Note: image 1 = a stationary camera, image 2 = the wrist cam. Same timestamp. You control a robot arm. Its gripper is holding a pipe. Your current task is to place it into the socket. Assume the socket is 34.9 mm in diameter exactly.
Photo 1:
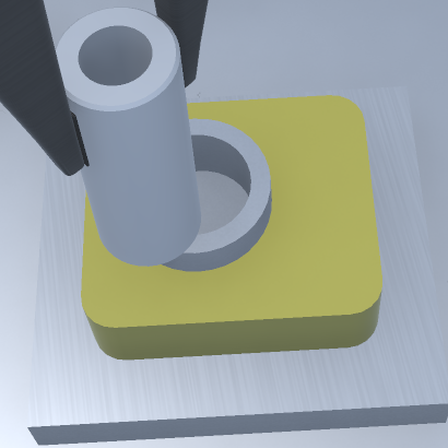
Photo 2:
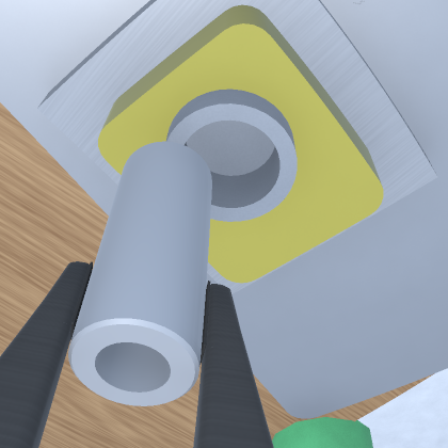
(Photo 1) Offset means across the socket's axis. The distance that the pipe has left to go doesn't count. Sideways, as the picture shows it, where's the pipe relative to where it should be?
Too far left
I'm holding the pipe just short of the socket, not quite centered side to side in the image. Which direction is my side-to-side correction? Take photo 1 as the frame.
Rightward.
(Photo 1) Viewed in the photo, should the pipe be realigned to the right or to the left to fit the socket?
Right
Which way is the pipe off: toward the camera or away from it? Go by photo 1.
Toward the camera, 14.2 mm.
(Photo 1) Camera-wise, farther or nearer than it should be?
Nearer
